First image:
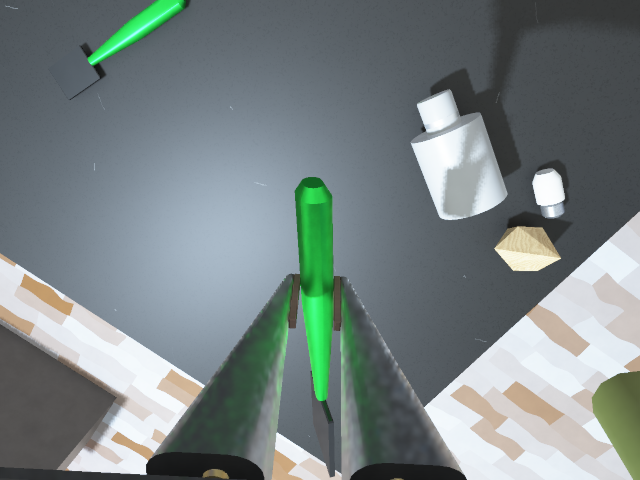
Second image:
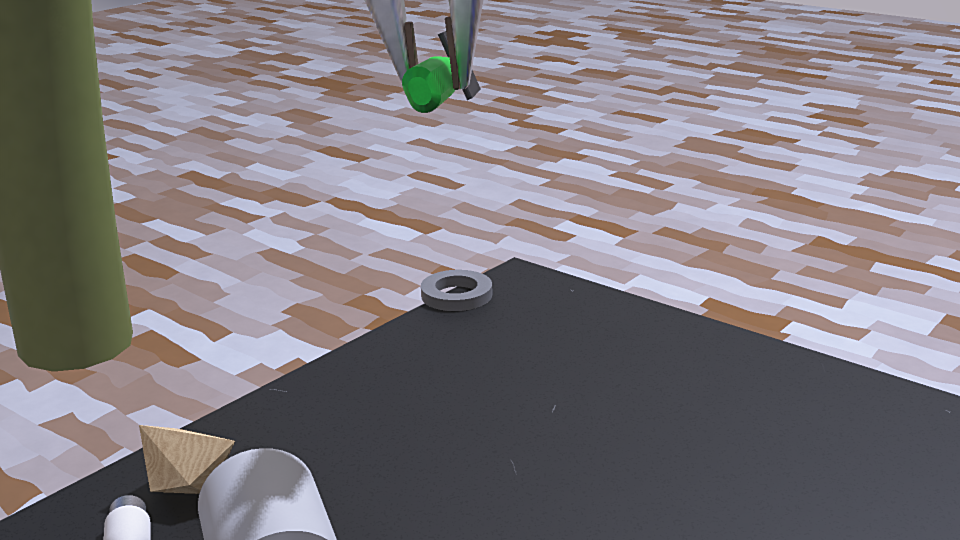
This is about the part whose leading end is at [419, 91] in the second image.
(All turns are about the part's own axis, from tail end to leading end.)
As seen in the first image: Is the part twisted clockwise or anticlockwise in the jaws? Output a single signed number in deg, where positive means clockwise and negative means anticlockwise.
-17.2
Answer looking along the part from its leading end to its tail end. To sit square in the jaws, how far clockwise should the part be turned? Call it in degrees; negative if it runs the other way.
+17.2
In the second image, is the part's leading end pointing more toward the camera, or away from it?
Toward
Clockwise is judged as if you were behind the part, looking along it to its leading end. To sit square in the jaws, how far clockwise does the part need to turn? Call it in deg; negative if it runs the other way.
-17.2
